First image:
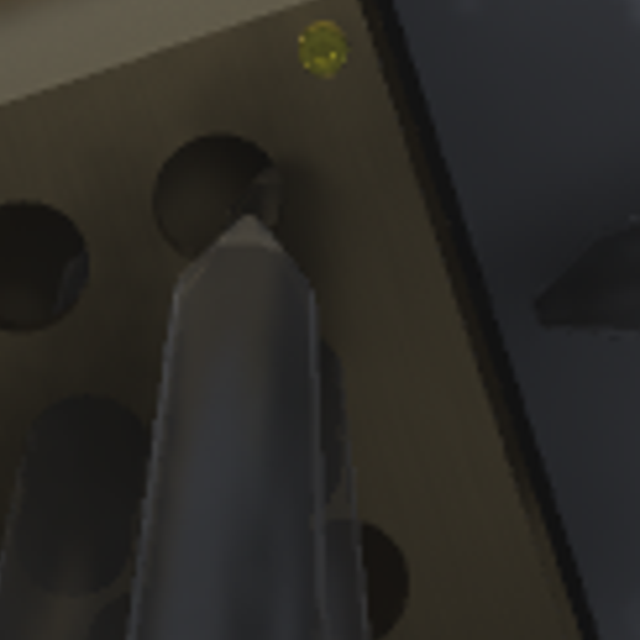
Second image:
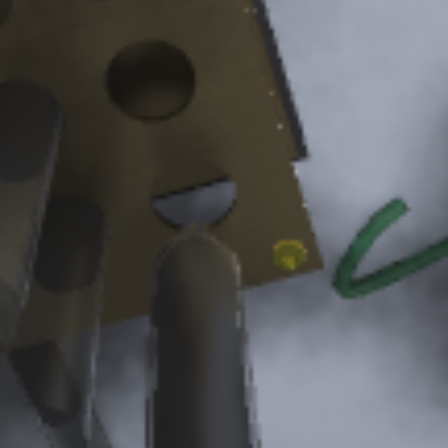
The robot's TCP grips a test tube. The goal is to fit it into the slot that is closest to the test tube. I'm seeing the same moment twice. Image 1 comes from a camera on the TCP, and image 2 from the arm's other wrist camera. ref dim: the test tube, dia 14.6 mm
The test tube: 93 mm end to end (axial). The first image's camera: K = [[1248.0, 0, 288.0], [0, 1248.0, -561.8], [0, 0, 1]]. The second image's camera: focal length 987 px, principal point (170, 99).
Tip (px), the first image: (248, 232)
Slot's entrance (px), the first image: (218, 199)
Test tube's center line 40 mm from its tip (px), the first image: (231, 559)
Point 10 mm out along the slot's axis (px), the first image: (216, 256)
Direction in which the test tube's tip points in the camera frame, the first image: [0.00, 0.00, 1.00]
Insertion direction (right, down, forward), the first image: [-0.03, 0.00, 1.00]
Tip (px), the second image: (193, 231)
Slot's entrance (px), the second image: (192, 196)
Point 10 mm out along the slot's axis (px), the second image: (193, 227)
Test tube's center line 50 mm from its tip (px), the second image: (202, 442)
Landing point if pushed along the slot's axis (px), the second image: (193, 212)
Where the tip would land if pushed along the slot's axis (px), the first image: (248, 198)
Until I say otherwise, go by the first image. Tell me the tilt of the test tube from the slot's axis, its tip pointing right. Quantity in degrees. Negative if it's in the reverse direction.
1.9
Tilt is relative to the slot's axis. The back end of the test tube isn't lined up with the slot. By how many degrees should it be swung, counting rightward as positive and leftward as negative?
+1.9°
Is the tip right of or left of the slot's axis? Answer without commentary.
Right
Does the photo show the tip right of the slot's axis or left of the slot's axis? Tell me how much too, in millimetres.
Right, 3.4 mm
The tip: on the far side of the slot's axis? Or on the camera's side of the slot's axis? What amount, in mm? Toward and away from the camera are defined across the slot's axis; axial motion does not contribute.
Camera's side, 0.2 mm
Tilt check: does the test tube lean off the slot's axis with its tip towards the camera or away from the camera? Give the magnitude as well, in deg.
Towards, 0.1°
